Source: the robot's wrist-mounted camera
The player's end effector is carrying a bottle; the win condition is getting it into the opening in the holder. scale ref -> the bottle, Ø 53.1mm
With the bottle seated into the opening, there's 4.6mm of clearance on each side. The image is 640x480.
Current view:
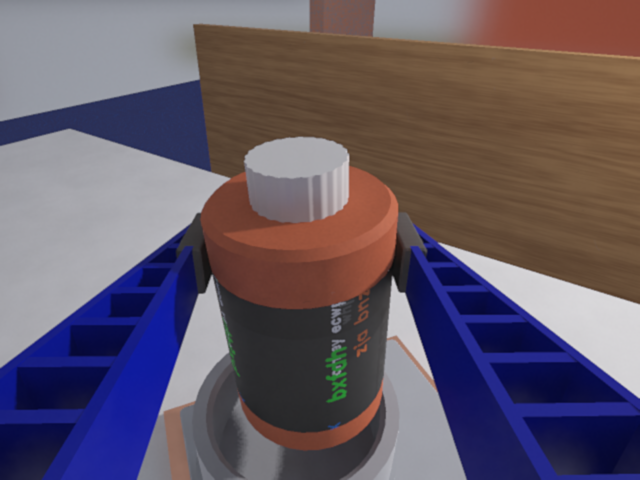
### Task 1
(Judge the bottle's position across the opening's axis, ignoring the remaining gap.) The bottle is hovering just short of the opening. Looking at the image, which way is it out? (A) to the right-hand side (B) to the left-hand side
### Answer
A
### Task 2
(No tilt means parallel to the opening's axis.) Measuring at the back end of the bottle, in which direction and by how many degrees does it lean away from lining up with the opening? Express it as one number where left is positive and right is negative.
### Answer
+2.7°
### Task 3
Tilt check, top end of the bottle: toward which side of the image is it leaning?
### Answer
Left
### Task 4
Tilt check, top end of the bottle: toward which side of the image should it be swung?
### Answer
Right
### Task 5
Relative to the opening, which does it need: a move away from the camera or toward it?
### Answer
toward
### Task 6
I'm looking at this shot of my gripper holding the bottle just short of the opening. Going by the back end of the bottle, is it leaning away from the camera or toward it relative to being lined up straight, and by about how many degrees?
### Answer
Toward the camera, 2.1°
